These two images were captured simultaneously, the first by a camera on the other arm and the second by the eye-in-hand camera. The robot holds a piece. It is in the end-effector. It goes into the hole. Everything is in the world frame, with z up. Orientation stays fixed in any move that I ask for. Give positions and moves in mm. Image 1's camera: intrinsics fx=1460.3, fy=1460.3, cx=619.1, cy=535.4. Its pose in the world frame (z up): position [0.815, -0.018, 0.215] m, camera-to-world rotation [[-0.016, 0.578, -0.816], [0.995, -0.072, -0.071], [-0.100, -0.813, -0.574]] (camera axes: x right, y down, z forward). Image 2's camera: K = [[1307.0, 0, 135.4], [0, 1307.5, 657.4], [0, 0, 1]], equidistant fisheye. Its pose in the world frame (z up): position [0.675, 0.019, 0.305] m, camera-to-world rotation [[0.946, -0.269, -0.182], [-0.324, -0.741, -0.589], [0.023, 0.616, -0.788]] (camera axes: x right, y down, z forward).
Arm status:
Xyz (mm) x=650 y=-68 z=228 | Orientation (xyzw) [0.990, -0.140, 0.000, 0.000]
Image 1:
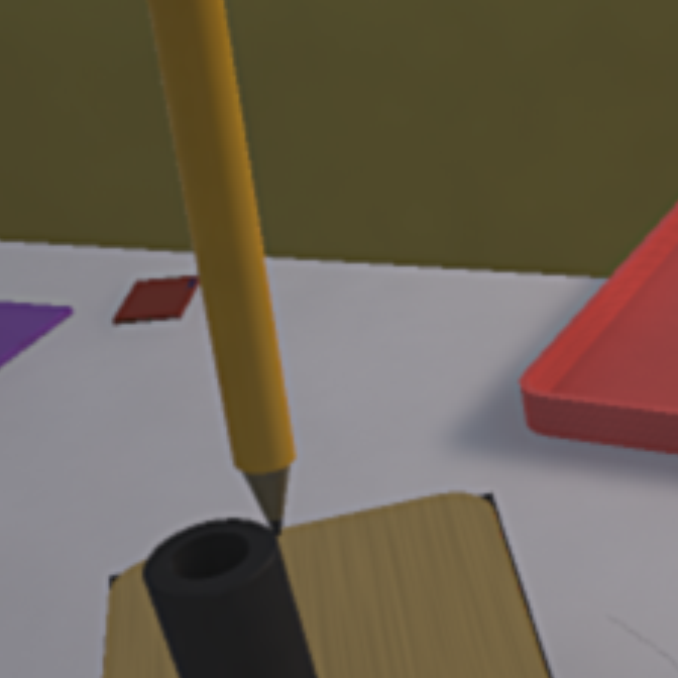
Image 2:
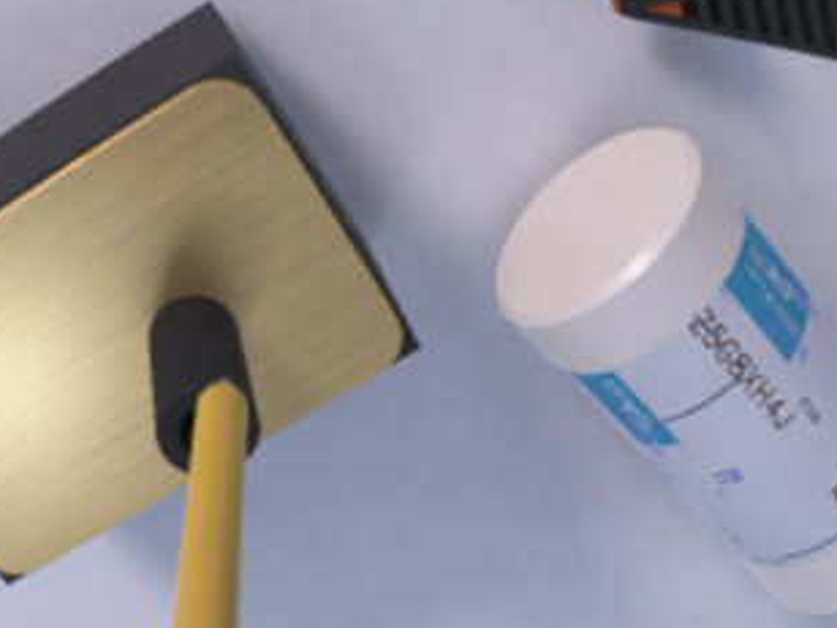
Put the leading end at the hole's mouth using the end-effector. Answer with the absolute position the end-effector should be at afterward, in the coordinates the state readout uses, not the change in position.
x=644 y=-80 z=221
